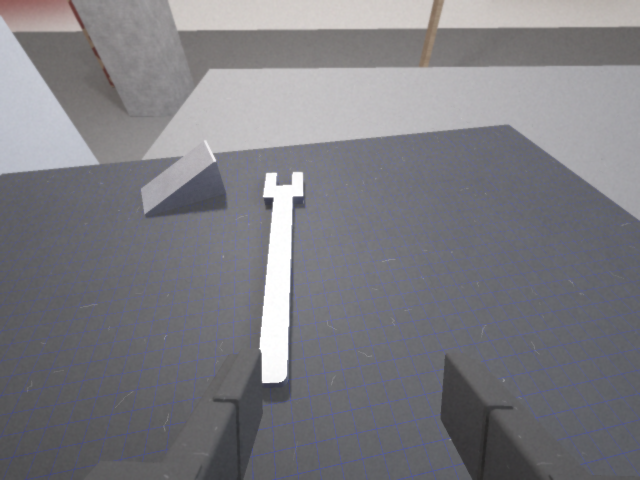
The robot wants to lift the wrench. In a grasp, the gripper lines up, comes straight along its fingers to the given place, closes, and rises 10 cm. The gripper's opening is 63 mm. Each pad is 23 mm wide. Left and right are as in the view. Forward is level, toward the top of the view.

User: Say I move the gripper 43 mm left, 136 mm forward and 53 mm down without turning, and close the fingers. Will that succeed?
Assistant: Yes.

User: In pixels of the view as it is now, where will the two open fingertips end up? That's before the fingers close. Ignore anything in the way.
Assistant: (243, 222) and (320, 223)
